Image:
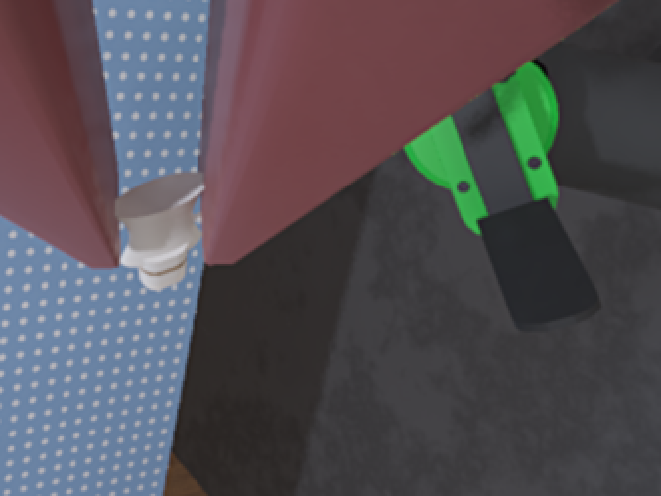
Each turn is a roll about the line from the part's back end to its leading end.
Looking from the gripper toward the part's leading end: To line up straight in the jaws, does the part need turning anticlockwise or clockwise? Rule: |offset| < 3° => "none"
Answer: clockwise
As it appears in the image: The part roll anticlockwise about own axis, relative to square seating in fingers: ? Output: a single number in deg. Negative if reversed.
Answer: 18
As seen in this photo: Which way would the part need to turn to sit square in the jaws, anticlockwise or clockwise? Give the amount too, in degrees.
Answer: 18° clockwise
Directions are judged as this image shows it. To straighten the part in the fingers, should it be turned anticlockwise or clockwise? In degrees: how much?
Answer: 18° clockwise
